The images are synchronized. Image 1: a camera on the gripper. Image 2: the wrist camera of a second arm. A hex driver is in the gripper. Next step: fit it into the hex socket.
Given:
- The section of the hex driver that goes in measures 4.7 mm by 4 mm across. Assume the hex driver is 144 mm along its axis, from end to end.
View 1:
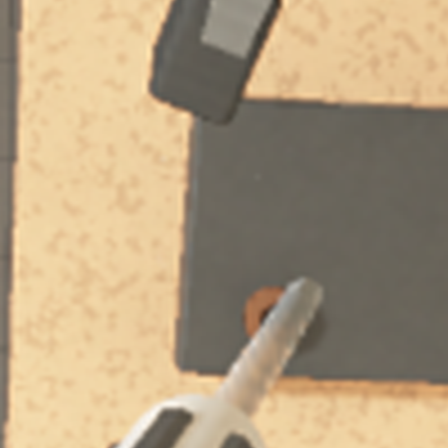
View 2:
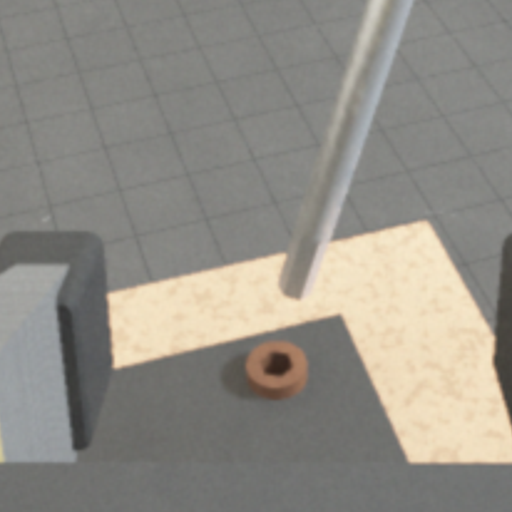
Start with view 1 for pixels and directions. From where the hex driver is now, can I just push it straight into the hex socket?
No. Tilt the hex driver's rear end 16.9° right, pivoting on its tip. Twist it 3.2° clockwise, as seen from its rear end. Move the hex driver 8.1 mm down in the image. Then slide it straight in.
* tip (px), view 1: (305, 293)
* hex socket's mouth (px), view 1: (275, 319)
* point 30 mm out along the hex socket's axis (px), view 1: (311, 361)
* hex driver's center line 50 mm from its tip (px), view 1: (251, 378)
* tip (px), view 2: (293, 290)
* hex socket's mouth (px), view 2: (276, 363)
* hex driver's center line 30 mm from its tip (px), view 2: (359, 92)
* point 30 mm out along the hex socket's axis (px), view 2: (269, 216)
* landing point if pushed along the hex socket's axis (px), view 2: (296, 403)
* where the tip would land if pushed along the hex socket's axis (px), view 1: (276, 265)
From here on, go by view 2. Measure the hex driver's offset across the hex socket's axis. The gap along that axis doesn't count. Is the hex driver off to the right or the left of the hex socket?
It's off to the right.
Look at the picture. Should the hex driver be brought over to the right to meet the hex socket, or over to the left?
left
